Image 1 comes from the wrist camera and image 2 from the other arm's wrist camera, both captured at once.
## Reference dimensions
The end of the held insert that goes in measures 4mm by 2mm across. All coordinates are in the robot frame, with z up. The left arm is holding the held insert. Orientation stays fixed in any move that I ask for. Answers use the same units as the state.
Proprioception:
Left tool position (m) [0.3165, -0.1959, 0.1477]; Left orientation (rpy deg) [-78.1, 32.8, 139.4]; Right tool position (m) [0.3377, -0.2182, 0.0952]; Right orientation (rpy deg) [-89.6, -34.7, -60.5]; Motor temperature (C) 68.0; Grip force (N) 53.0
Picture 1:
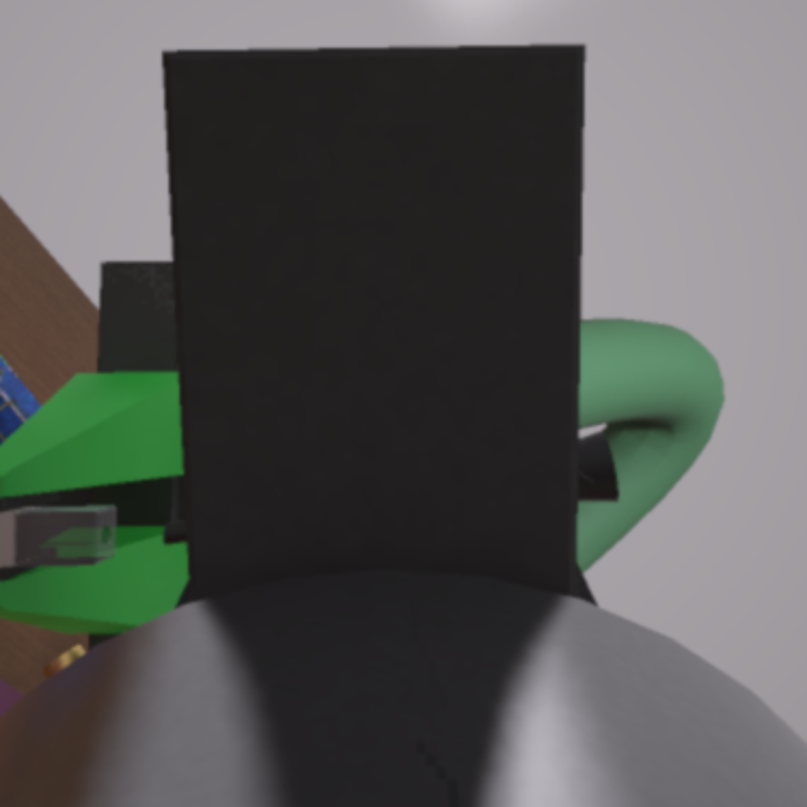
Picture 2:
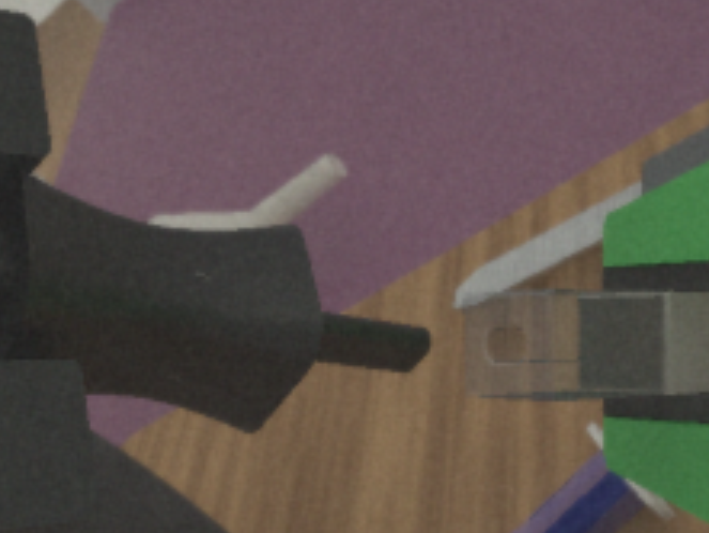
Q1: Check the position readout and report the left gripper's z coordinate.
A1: 0.1477
